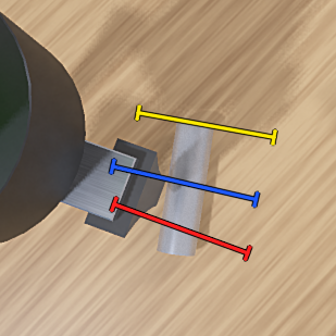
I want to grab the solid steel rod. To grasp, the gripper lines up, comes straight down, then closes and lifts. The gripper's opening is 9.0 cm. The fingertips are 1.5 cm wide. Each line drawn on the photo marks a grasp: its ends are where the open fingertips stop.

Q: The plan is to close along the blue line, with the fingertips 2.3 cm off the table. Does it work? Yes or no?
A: No
